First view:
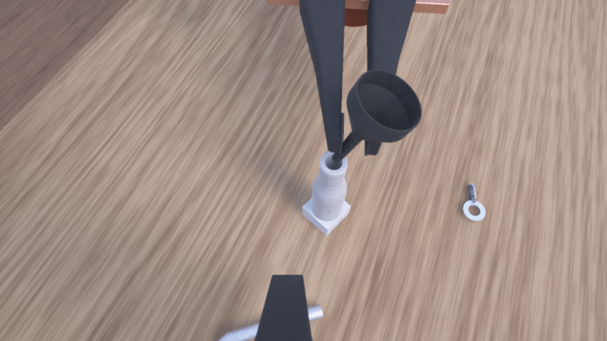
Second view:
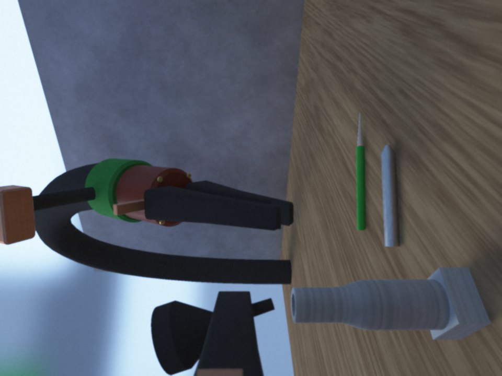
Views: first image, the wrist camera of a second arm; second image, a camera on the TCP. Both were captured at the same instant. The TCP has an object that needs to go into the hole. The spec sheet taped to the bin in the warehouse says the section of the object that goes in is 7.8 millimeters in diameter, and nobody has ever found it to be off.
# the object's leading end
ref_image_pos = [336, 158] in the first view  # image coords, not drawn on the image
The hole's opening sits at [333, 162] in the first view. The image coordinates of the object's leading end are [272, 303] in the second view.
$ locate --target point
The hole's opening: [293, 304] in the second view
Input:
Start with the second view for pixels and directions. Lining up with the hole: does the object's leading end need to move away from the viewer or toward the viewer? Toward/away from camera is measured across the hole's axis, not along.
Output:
Toward
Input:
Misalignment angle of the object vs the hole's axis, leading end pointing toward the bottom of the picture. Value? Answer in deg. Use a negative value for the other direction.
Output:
-17
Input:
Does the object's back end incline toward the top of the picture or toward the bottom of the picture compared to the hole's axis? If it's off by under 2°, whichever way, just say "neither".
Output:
Down
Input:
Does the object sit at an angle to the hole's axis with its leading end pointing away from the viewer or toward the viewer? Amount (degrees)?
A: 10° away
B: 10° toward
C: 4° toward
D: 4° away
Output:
B
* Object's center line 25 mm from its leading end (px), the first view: [355, 137]
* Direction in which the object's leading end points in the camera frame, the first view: [-0.34, 0.43, 0.84]
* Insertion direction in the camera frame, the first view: [-0.01, 0.47, 0.88]
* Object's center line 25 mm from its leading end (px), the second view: [228, 318]
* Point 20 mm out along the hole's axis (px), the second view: [255, 305]
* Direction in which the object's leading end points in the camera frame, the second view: [0.95, -0.32, -0.03]
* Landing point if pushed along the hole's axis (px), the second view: [292, 303]
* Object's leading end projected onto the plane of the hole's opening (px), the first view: [335, 166]
